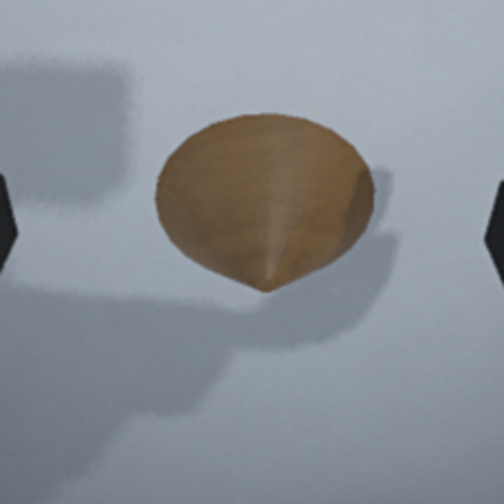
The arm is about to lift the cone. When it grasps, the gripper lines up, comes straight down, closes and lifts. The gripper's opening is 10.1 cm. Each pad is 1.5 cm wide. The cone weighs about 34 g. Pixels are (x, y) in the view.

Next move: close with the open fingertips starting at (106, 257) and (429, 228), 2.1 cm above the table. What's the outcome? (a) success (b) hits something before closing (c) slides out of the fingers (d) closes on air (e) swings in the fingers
c
